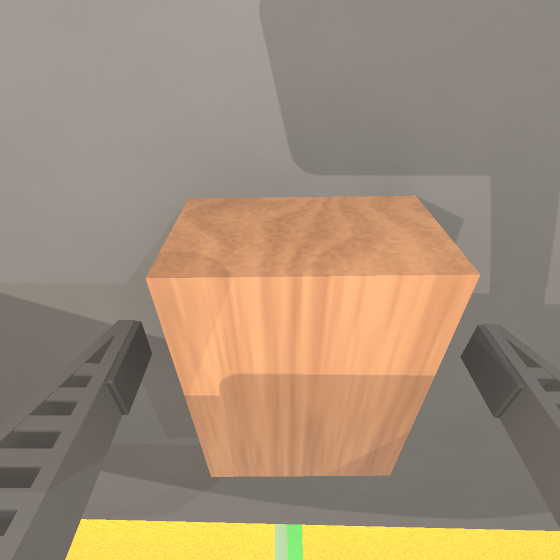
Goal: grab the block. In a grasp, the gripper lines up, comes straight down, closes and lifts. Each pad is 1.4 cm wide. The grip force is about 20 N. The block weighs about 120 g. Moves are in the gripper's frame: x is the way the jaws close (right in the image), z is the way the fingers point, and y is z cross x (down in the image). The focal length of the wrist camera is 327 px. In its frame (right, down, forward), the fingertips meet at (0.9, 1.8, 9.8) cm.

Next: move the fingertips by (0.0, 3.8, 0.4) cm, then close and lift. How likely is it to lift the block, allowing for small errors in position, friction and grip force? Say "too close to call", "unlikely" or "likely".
likely

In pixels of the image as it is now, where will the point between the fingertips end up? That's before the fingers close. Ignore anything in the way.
(300, 399)

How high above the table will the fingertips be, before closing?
1.5 cm

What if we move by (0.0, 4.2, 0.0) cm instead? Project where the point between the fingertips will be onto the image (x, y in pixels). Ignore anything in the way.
(300, 415)

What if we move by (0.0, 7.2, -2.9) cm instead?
(300, 533)
